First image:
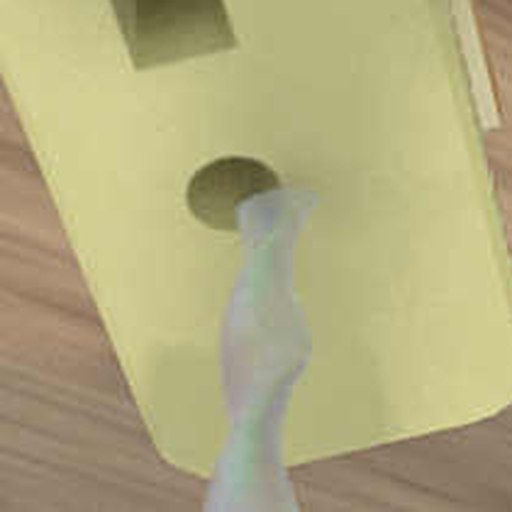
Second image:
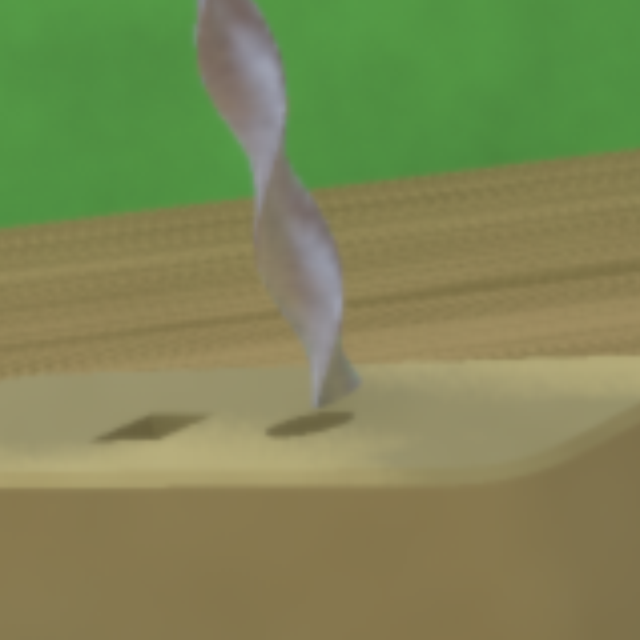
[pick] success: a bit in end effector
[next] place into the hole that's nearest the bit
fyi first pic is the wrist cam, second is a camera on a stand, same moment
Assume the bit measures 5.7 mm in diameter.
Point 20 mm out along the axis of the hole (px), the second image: (251, 144)

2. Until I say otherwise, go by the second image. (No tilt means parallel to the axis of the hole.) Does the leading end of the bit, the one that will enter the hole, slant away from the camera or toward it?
away

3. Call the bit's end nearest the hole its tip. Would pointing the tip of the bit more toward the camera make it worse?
No
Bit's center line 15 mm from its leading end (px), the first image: (265, 373)
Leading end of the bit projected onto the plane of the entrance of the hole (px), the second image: (341, 412)
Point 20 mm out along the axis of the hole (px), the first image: (245, 421)
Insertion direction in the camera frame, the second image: [0.20, 0.97, 0.15]
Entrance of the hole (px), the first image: (234, 194)

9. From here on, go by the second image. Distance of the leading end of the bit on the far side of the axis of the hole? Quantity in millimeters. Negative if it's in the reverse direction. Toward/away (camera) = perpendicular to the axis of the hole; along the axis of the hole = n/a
1.7

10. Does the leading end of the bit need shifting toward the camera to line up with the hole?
Yes

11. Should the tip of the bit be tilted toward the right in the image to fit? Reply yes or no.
no
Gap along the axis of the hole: 1.4 mm
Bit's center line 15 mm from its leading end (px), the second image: (277, 191)
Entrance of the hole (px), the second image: (310, 424)
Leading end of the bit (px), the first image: (277, 204)
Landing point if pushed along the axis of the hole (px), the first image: (276, 191)
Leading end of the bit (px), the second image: (337, 393)
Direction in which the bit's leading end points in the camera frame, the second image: [0.28, 0.94, 0.21]

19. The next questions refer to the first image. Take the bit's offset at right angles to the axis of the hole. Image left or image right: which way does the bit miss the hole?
Image right

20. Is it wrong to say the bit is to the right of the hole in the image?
No
